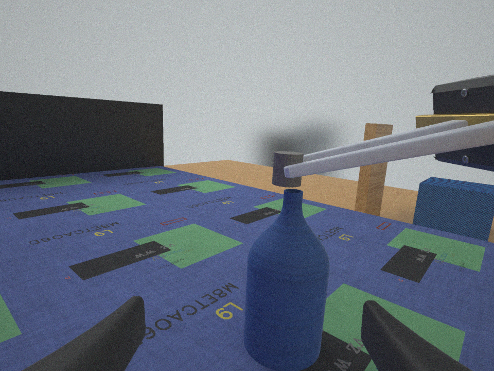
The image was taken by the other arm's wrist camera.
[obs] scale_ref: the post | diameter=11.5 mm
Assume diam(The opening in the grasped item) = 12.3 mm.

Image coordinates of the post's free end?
(293, 190)
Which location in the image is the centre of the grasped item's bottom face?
(286, 184)
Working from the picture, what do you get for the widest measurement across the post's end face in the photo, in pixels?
19
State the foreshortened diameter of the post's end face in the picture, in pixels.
4
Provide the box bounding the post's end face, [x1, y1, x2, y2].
[283, 188, 303, 193]
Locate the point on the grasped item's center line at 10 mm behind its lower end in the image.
(287, 167)
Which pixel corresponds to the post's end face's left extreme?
(283, 190)
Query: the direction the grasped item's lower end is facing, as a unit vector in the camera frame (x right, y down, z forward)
[-0.04, 0.98, 0.22]
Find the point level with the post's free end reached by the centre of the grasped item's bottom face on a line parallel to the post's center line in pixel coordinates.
(285, 192)
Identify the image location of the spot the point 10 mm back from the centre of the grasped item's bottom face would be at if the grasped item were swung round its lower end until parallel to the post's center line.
(287, 167)
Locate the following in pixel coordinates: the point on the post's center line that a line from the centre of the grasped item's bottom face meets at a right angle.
(294, 183)
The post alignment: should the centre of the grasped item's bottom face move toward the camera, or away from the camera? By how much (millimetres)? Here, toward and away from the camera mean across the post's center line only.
Can't tell exactly from this view: somewhere between 5.0 mm toward and 7.0 mm away. A closer look or another angle would help.
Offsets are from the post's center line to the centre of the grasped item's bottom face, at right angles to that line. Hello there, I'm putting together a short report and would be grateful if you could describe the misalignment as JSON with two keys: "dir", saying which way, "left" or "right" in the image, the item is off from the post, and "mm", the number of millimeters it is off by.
{"dir": "left", "mm": 4.5}
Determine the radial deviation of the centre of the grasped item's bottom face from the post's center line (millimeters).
6.8
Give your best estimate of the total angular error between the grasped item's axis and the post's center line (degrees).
0
